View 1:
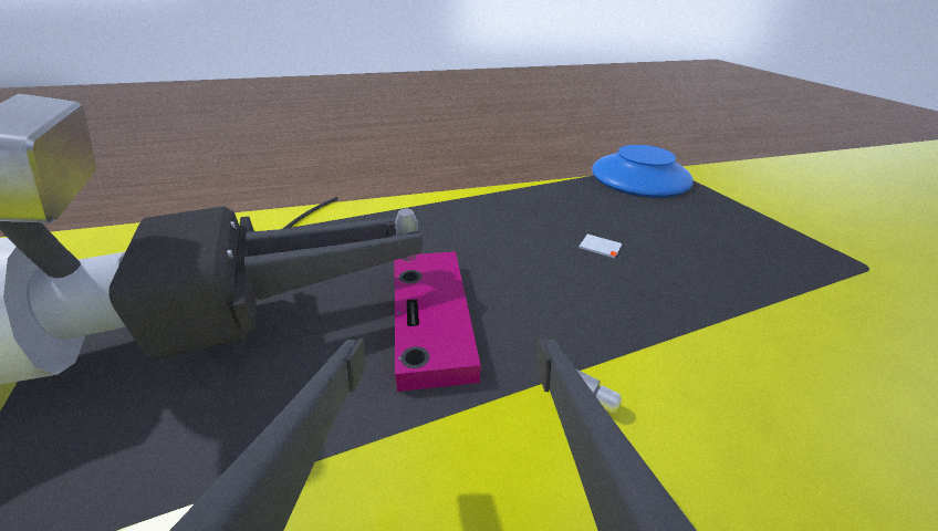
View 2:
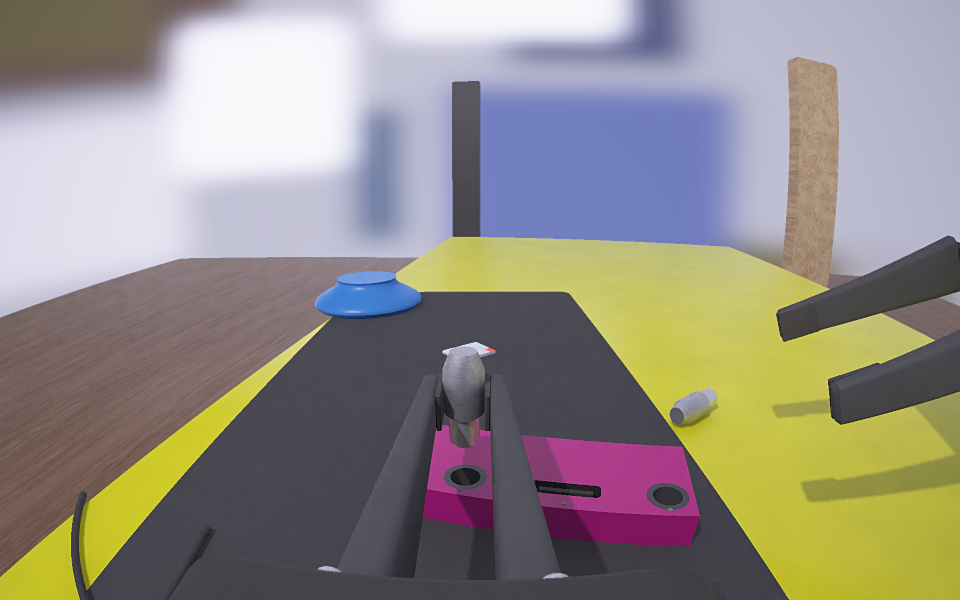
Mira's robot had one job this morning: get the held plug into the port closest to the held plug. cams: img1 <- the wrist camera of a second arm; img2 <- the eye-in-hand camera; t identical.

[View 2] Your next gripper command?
It's lined up and straight, so push it straight in.
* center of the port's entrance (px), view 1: (410, 276)
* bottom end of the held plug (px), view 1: (409, 258)
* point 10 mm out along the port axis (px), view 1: (409, 265)
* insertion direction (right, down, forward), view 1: [-0.01, 0.80, 0.59]
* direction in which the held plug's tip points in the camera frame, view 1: [-0.01, 0.80, 0.59]
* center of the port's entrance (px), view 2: (465, 476)
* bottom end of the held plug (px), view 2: (464, 442)
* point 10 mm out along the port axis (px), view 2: (465, 456)
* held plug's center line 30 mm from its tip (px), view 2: (463, 370)
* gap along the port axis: 16.1 mm
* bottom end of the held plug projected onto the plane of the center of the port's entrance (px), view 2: (465, 476)
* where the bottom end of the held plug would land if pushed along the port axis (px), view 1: (410, 276)
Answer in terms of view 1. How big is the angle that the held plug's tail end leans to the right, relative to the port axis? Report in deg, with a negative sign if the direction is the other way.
0.2
